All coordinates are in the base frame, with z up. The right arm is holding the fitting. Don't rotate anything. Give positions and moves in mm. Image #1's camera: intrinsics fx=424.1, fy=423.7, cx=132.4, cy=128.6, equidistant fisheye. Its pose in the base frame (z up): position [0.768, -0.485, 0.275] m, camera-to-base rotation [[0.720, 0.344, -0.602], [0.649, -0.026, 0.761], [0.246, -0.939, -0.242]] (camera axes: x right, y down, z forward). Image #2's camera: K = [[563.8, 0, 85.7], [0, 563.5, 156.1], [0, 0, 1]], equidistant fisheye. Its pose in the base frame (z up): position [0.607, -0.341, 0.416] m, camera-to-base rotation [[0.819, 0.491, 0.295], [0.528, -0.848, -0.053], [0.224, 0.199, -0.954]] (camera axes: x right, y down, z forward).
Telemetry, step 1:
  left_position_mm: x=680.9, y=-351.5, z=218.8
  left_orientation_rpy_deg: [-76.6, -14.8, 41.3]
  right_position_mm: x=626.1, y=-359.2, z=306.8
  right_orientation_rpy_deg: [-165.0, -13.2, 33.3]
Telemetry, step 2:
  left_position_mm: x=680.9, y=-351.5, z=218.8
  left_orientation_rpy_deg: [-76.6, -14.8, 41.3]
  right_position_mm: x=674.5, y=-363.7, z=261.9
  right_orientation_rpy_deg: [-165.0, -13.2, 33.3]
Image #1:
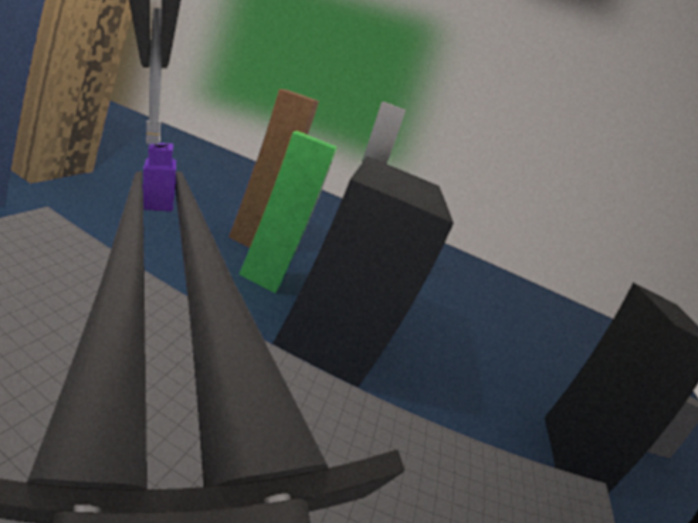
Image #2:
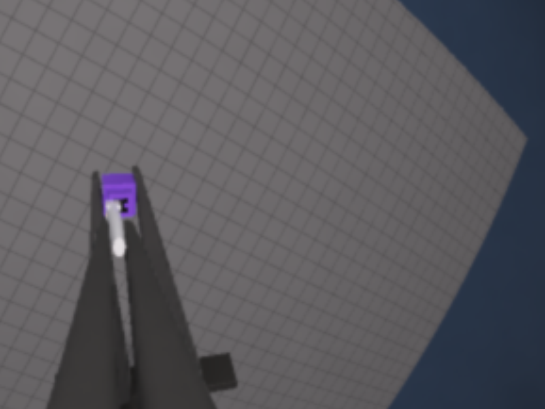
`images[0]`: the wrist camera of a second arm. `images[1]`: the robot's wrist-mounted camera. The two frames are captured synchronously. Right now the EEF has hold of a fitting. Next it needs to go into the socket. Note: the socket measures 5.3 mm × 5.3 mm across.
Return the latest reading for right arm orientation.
[-165.0, -13.2, 33.3]
